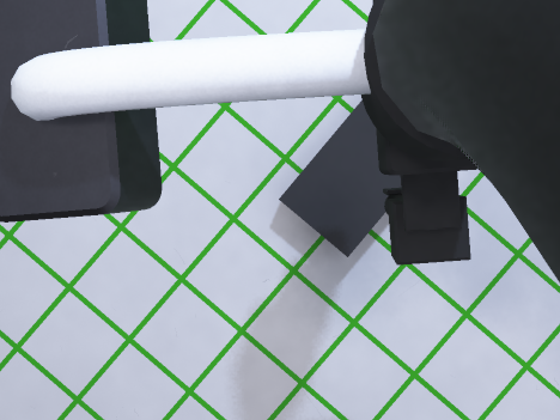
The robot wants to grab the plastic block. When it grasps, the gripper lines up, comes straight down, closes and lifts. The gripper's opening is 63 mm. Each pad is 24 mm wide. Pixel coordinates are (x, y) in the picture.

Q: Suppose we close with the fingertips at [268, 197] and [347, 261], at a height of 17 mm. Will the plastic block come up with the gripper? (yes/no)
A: yes
